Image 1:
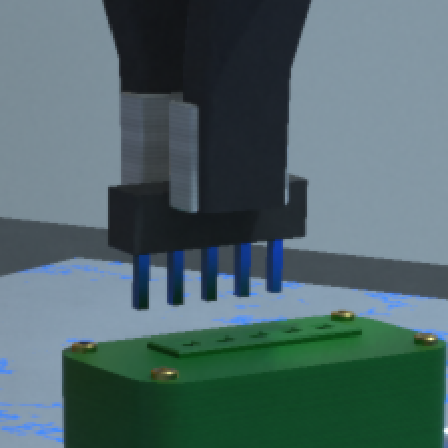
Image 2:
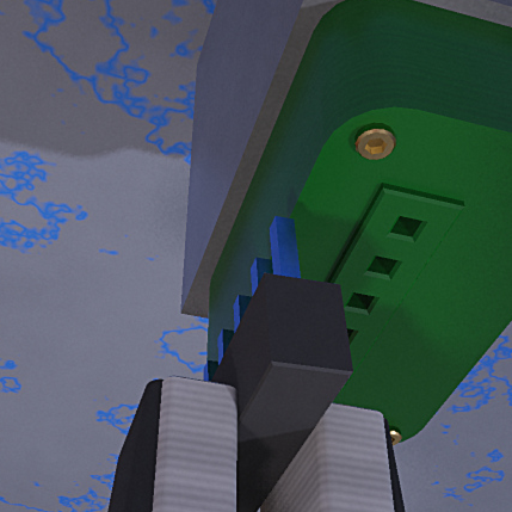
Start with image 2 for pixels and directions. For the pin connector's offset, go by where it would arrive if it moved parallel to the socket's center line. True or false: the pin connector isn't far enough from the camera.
True
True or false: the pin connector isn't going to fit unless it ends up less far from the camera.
False
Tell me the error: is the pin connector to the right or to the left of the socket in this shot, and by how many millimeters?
To the left, 16.1 millimeters
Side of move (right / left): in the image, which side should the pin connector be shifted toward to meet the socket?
Right
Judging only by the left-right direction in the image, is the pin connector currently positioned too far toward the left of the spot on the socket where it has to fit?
Yes
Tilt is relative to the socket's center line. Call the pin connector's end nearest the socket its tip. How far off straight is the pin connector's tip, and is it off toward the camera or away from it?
2°, toward the camera
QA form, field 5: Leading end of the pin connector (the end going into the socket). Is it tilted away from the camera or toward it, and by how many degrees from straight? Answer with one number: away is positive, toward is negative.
-2°
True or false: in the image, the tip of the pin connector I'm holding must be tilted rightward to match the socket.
True
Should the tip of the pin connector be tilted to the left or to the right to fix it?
The tip should be tilted to the right.
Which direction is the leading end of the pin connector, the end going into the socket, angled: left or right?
left
